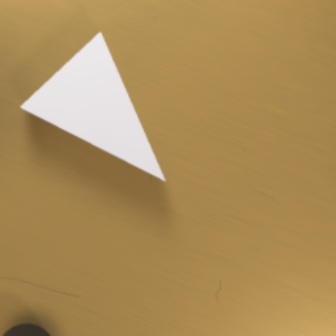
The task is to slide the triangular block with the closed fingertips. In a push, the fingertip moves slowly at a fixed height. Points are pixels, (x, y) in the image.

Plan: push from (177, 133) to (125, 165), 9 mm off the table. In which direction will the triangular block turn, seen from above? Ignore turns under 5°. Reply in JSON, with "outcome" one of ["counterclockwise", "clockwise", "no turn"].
{"outcome": "clockwise"}
